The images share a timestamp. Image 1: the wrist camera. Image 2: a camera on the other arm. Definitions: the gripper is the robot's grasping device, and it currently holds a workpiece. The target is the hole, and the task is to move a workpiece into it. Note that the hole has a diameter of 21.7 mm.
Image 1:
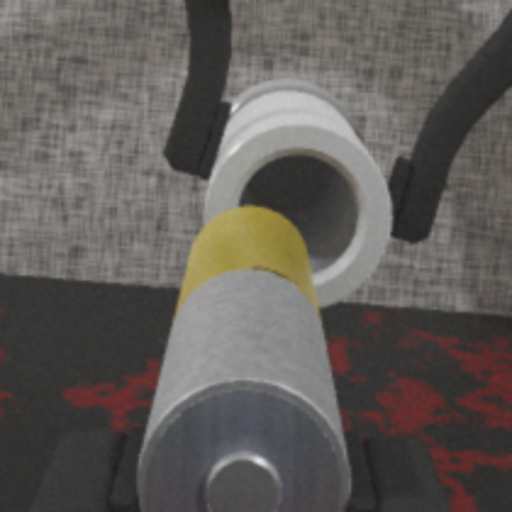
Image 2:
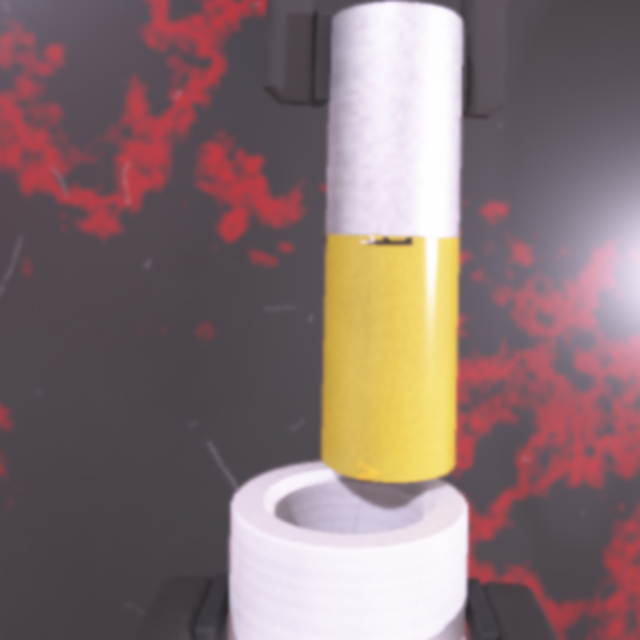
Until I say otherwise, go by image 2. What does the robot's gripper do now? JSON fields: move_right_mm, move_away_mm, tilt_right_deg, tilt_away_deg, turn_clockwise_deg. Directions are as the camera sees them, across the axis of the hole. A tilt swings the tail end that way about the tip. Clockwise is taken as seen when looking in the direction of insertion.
{"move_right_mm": -5.6, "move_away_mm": -10.2, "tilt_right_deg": 0, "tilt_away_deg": 0, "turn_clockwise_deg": 0}
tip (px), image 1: [249, 266]
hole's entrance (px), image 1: [297, 217]
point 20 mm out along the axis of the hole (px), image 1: [303, 250]
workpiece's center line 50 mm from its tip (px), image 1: [245, 395]
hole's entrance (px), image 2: [349, 497]
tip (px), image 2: [387, 460]
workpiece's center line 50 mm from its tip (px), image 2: [394, 146]
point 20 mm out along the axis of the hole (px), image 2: [352, 358]
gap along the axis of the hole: 2.2 mm
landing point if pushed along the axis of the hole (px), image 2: [387, 474]
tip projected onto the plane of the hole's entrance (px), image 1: [249, 262]
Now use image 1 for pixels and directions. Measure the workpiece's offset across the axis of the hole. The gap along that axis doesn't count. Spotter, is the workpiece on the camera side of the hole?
No
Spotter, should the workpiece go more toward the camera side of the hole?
Yes
